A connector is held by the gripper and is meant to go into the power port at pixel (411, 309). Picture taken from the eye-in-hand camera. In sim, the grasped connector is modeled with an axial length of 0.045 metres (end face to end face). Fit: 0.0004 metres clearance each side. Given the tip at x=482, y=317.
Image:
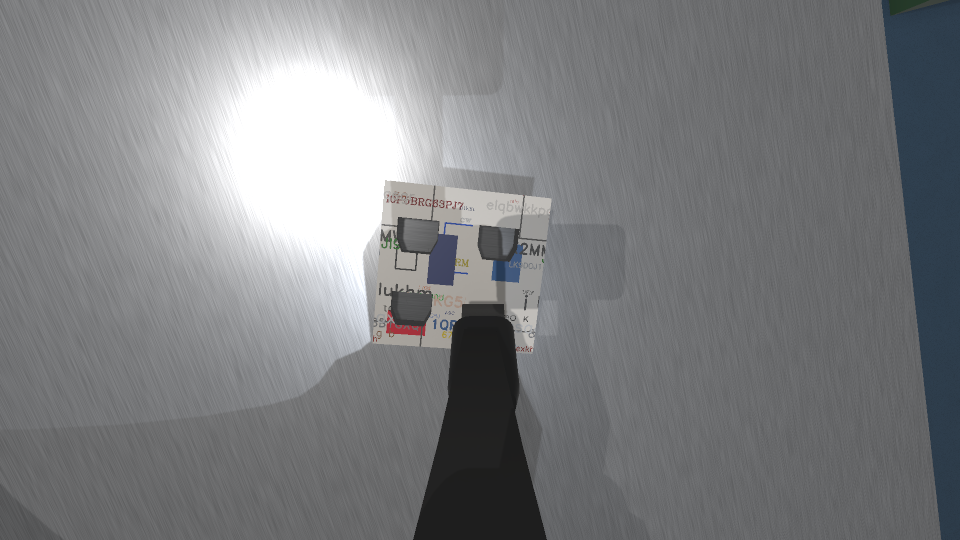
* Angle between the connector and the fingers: 0°
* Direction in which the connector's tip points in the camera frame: [0.00, -0.51, 0.86]
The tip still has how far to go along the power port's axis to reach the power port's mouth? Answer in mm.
Hard to tell when looking along the axis: roughly 0 to 19 mm. A look from the side would help.
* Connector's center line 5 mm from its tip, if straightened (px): x=484, y=320
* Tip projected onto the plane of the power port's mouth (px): x=479, y=309
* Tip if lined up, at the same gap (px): x=410, y=317
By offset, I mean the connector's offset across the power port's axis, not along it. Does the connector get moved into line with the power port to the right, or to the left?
left
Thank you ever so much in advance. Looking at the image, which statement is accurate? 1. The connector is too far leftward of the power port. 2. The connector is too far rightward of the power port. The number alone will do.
2
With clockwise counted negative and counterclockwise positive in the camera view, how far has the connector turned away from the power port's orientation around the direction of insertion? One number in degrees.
+7°
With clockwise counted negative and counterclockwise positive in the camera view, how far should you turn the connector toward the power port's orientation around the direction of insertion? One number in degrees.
-7°
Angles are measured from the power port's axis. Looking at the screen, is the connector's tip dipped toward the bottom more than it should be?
No
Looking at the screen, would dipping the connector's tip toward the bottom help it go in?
Yes
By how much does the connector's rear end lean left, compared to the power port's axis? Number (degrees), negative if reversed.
6
